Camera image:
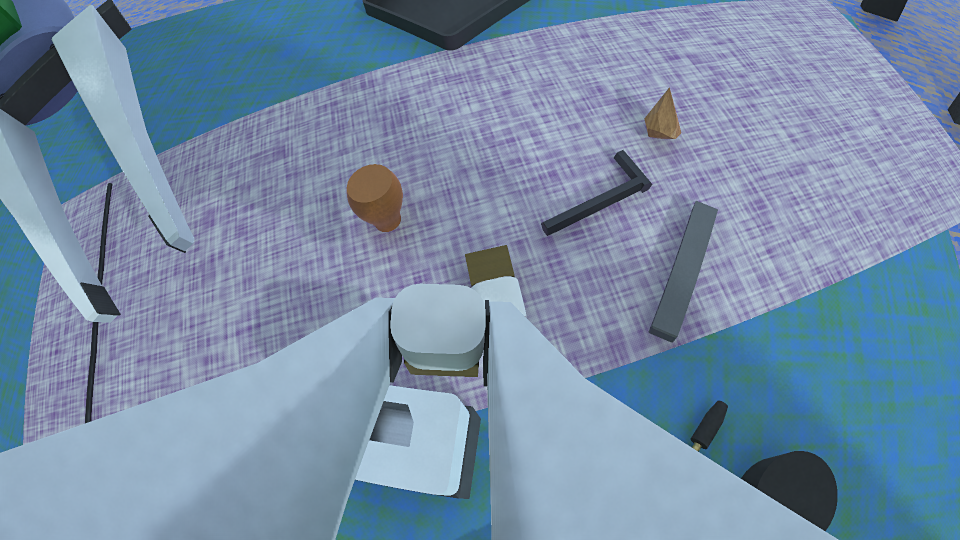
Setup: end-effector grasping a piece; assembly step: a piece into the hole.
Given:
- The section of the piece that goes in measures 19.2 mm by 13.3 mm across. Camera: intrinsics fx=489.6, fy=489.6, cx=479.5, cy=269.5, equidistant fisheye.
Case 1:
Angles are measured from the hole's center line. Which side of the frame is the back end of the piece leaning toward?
Right
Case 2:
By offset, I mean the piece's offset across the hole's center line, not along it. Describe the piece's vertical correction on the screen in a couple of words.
Move it down
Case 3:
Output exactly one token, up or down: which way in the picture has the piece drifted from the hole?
up
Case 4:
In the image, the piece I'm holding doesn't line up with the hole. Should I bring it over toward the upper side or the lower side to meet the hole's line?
lower
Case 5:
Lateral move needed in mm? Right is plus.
-23 mm
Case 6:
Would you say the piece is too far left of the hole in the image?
No
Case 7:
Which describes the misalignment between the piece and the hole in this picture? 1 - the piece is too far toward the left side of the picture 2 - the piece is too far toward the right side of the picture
2
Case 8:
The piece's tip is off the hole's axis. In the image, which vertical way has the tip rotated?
Up
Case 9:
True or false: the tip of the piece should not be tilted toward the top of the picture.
True
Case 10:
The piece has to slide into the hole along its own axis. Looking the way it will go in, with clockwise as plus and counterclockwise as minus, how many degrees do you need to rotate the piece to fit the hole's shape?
+6°
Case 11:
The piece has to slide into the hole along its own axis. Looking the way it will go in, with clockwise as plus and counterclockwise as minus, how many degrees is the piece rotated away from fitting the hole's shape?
-6°
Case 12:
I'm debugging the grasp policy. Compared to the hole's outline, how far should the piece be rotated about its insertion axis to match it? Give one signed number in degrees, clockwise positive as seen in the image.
6°
